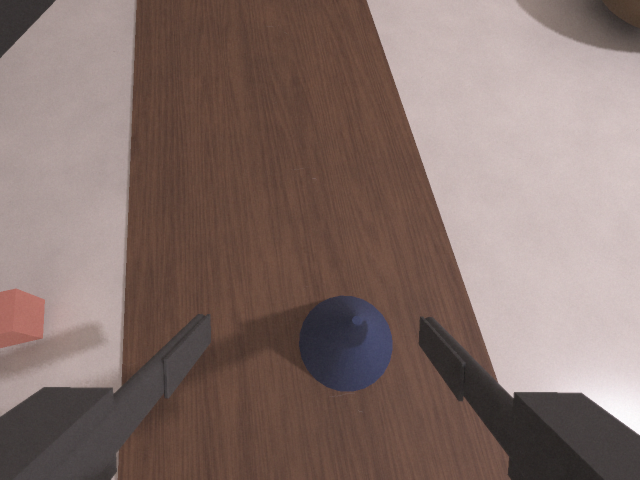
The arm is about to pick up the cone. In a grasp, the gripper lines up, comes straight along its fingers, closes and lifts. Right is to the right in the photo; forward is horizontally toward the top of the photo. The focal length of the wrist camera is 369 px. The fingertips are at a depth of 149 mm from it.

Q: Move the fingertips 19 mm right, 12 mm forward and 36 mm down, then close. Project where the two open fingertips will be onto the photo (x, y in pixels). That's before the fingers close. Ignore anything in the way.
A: (269, 317) and (435, 319)

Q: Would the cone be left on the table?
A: No.
